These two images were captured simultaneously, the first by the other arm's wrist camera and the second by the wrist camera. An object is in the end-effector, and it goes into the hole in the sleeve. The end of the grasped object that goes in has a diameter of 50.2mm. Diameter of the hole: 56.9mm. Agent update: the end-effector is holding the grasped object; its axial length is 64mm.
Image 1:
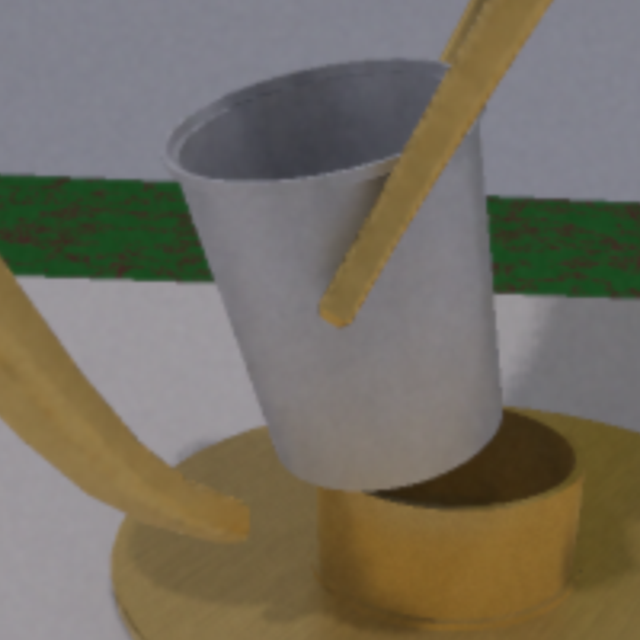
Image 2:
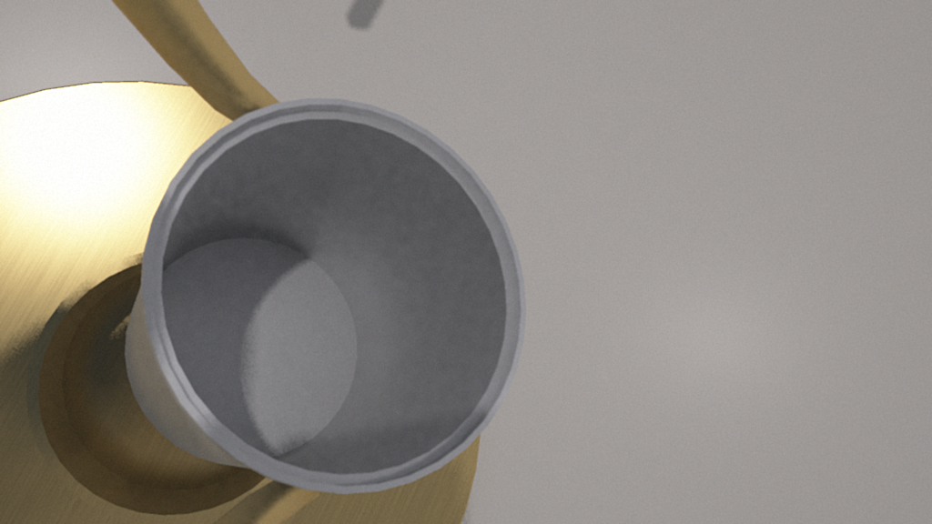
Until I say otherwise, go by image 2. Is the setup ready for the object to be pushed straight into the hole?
Not yet. Swing the object's back end 11 degrees to the left and 10 degrees toward the bottom of the picture, pivoting on its leading end. Move the object 14.1 mm to the left and 8.6 mm toward the bottom of the picture. Then guide it straight in.
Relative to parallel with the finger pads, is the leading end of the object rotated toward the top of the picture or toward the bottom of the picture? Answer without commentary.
down
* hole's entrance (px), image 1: (451, 448)
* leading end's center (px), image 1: (388, 421)
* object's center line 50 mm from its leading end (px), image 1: (338, 192)
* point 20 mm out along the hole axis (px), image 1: (456, 364)
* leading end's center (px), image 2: (251, 346)
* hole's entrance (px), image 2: (182, 384)
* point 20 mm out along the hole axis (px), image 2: (177, 392)
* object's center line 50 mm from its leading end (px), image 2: (327, 302)
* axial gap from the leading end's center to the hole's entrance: 9.5 mm
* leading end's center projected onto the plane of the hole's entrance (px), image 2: (249, 344)
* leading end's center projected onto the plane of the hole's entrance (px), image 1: (387, 461)
